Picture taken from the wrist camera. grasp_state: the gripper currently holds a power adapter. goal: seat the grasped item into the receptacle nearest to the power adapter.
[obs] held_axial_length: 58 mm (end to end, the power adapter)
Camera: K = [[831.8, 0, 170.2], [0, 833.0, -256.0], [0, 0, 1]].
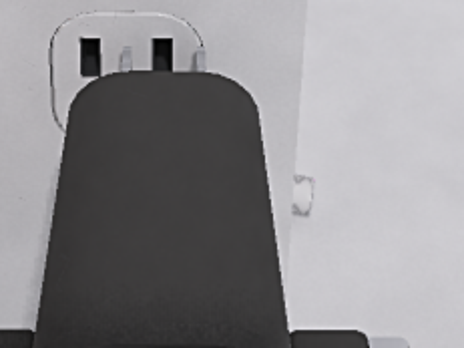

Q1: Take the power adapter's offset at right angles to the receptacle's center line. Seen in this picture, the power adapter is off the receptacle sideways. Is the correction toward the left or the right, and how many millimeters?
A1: Toward the left, 6.6 mm
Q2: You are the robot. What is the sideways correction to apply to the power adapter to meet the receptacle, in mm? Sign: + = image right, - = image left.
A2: -6.6 mm
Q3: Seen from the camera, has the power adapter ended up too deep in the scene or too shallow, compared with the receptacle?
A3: Too shallow
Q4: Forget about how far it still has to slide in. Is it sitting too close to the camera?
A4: Yes
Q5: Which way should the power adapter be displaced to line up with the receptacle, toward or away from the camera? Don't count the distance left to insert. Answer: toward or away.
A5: away
